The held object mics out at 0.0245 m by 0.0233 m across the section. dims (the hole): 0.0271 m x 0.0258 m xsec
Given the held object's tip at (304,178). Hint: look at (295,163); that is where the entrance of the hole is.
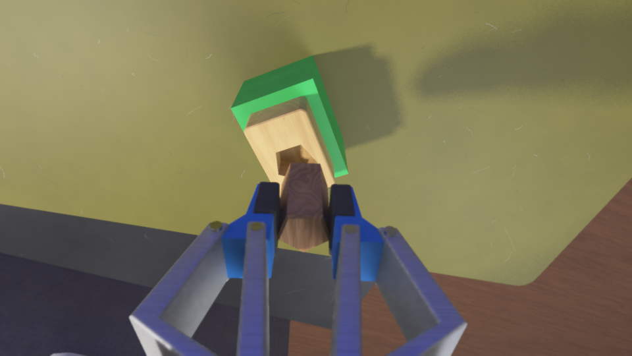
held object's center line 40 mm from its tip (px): (304,233)
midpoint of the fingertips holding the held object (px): (304,204)
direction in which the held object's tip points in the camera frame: [-0.02, -0.60, 0.80]
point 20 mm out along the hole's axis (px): (293,181)
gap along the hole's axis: 34.2 mm
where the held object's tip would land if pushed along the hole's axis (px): (305,145)
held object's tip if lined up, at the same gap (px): (292,197)

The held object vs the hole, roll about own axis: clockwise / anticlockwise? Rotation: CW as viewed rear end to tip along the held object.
clockwise

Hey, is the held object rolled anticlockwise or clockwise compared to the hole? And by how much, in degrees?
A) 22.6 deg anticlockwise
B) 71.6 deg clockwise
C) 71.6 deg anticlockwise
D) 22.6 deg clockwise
D

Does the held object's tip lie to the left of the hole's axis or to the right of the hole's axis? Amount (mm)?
right, 6.1 mm

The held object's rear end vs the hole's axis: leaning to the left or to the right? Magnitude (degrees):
right, 0.9 deg

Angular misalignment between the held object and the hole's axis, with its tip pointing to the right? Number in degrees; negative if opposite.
-0.9

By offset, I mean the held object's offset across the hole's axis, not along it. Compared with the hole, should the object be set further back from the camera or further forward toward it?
Further back

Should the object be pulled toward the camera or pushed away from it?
pushed

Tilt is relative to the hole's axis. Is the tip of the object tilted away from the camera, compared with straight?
No

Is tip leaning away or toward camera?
toward
